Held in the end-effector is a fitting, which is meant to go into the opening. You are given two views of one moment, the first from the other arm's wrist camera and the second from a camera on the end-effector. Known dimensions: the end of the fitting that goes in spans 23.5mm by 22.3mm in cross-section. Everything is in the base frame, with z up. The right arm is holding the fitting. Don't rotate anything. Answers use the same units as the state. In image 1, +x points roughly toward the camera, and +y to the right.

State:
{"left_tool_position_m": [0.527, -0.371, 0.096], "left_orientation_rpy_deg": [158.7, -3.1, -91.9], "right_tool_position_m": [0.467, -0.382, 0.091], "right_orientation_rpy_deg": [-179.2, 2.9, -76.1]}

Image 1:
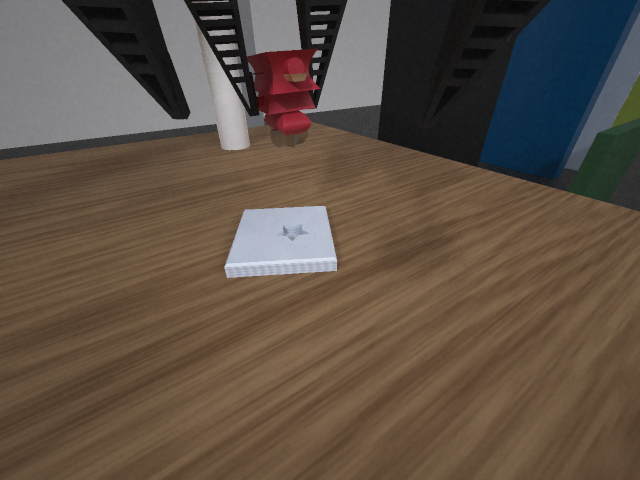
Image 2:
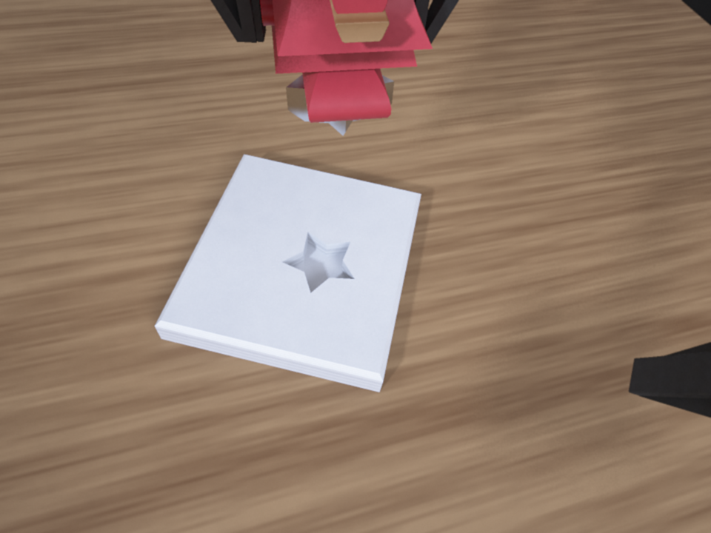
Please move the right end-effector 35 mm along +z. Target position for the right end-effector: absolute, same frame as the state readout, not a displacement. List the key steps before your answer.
Now at [0.467, -0.382, 0.091]
Move by [0.000, 0.000, 0.035]
x: 0.467 + 0.000 = 0.467
y: -0.382 + 0.000 = -0.382
z: 0.091 + 0.035 = 0.126
=> [0.467, -0.382, 0.126]
